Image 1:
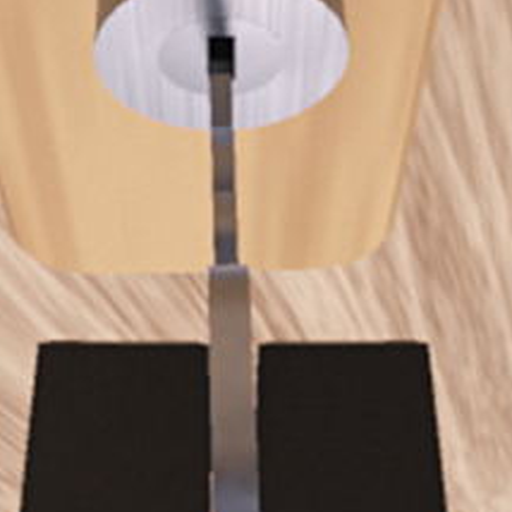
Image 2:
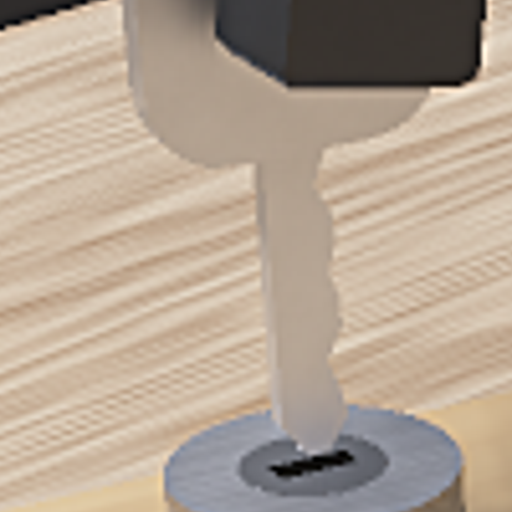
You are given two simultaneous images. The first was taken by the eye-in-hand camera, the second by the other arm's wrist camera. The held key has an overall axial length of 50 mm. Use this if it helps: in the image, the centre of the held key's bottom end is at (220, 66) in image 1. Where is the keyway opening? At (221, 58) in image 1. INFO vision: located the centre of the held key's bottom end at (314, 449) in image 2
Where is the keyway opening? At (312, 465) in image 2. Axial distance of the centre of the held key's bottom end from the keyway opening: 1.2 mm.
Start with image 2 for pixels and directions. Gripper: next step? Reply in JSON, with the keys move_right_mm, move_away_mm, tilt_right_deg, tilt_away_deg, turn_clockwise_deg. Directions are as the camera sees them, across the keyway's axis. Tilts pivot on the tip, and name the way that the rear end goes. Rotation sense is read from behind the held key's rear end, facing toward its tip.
{"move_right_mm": -0.2, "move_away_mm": -0.2, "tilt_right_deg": 0, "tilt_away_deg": 0, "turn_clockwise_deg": 0}
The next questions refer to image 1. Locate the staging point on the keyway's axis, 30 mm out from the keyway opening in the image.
(229, 347)
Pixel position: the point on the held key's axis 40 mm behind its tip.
(232, 475)
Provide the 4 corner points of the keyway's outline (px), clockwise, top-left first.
(206, 35), (235, 35), (235, 79), (207, 79)
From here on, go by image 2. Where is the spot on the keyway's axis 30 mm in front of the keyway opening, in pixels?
(288, 102)
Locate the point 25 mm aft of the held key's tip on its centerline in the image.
(294, 149)
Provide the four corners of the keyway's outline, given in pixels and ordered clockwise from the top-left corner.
(267, 468), (344, 450), (358, 461), (281, 480)
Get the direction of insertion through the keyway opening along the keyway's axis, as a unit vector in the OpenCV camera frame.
[0.05, 0.85, 0.53]
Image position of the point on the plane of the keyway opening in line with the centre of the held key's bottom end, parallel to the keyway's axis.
(315, 463)
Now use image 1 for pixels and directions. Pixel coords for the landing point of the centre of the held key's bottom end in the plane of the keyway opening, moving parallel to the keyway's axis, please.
(219, 56)
